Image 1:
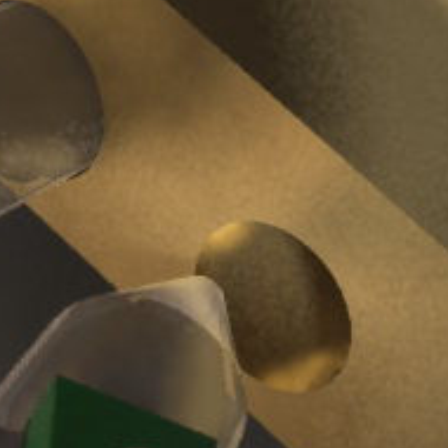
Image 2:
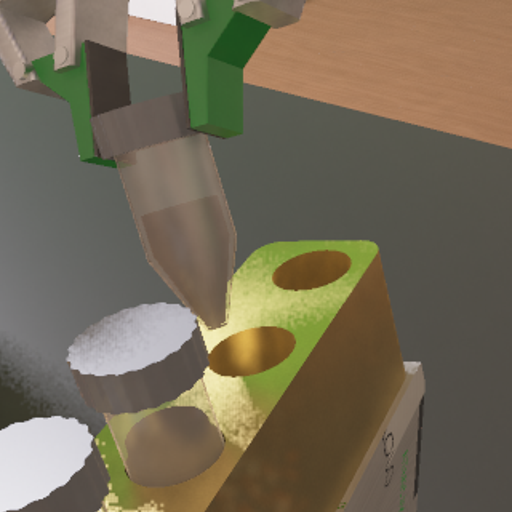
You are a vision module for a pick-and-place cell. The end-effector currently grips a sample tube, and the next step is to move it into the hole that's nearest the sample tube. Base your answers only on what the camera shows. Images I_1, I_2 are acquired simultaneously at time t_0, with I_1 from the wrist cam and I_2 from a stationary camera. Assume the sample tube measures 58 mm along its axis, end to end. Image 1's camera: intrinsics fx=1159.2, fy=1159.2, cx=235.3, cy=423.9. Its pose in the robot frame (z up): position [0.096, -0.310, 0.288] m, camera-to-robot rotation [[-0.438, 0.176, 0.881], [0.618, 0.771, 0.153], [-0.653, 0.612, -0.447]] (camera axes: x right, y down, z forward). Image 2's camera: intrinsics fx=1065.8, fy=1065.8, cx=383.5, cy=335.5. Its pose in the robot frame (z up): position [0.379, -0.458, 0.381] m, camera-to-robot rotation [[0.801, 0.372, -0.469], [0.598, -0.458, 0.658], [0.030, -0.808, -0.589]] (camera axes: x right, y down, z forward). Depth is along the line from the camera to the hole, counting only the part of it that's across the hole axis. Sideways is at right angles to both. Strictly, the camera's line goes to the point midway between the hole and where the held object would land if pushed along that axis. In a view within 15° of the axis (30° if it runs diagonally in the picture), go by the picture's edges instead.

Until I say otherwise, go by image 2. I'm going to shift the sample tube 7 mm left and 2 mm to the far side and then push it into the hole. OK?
No. That move goes the wrong way. Tilt the sample tube's back end 20 deg to the near side, pivoting on its tip. Move the sample tube 7 mm right and 2 mm to the far side. Then push it straight in.
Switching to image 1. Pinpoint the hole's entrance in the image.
(270, 309)
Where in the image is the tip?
(200, 297)
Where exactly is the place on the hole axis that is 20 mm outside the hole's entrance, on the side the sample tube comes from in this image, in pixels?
(172, 385)
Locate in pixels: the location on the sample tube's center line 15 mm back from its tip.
(158, 363)
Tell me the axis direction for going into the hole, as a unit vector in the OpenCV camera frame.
[0.58, -0.50, 0.64]
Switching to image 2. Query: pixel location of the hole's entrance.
(251, 350)
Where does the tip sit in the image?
(217, 326)
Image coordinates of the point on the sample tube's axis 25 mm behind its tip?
(187, 233)
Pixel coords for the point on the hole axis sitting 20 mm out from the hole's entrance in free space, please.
(231, 285)
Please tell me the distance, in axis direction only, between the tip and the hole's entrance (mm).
11
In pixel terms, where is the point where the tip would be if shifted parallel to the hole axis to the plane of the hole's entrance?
(228, 361)
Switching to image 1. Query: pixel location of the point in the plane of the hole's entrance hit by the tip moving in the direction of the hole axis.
(253, 259)
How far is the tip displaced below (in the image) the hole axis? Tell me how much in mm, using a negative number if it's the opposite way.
-6
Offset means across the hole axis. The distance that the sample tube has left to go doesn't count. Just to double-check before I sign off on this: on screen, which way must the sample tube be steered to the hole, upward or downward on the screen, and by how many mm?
Downward, 6 mm
